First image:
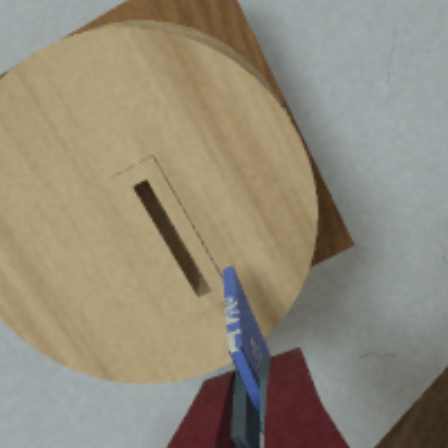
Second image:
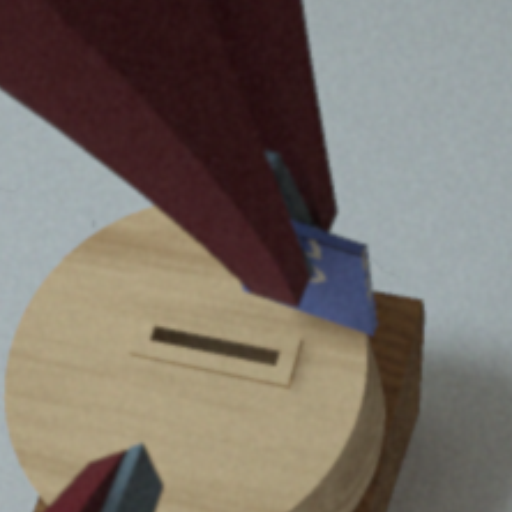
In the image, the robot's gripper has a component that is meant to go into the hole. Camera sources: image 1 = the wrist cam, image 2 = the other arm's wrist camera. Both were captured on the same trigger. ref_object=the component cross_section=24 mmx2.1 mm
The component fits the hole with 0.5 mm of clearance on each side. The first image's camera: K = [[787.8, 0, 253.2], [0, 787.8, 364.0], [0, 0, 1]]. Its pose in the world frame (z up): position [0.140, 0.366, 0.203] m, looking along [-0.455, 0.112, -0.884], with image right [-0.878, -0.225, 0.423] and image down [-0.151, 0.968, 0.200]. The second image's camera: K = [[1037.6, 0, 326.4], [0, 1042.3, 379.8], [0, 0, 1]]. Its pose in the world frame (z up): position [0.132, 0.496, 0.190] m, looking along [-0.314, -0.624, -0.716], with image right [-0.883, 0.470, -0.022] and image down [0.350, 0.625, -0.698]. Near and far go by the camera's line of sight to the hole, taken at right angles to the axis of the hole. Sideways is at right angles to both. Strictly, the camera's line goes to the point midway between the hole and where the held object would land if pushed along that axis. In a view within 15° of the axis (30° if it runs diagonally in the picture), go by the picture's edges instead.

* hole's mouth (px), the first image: (173, 240)
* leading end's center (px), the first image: (250, 322)
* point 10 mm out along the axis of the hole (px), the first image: (170, 256)
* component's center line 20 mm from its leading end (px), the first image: (258, 374)
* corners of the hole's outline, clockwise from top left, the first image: (132, 186), (146, 178), (211, 291), (198, 298)
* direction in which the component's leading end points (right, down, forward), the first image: [-0.06, -0.48, 0.87]
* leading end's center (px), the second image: (309, 308)
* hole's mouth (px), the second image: (214, 345)
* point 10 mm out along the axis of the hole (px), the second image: (199, 325)
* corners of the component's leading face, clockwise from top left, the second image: (248, 281), (376, 325), (372, 336), (244, 292)
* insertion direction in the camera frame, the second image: [0.15, 0.33, 0.93]
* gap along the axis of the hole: 9.8 mm
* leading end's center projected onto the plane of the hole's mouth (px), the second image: (318, 329)
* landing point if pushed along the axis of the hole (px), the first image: (249, 303)
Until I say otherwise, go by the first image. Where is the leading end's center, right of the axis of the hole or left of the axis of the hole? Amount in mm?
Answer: right, 15.1 mm
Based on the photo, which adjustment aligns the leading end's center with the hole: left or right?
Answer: left
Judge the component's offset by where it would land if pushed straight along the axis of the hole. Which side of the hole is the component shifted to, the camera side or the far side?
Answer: The far side, 12.3 mm.
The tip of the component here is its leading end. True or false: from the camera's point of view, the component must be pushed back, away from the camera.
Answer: False
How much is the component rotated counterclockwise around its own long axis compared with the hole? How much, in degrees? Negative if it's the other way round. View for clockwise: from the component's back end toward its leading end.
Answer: -7
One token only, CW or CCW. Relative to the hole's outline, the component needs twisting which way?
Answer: CCW
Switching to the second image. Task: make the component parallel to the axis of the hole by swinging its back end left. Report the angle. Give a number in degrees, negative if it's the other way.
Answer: +3
